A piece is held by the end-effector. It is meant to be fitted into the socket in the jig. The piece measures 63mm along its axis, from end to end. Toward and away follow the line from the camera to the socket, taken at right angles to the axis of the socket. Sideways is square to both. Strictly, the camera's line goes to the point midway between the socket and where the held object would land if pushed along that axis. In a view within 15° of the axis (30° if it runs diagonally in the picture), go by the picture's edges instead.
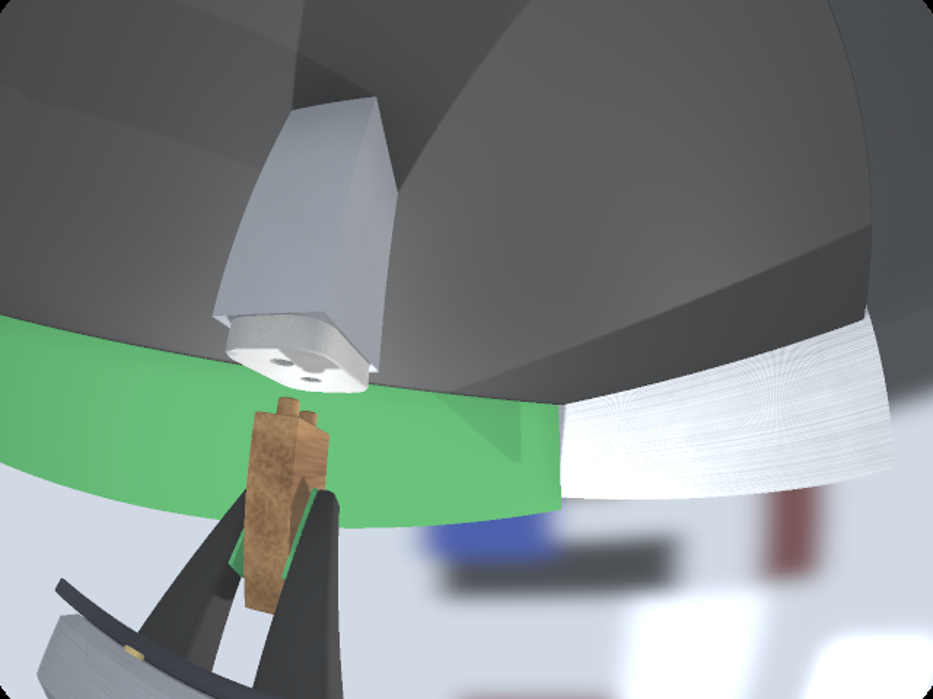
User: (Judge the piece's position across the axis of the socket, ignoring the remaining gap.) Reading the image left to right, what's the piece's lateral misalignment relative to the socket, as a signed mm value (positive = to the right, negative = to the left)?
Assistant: +2 mm
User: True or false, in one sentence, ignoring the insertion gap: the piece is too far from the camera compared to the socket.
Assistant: True, it is too far from the camera.
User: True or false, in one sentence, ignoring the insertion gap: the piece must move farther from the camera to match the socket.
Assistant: False, it must not move farther from the camera.
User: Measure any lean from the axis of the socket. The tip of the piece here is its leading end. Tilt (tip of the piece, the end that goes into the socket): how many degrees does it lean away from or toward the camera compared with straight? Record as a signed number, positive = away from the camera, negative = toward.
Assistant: 2°
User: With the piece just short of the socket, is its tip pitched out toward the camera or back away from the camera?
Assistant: Back away from the camera
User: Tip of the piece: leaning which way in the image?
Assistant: Right
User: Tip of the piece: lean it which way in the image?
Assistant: Left
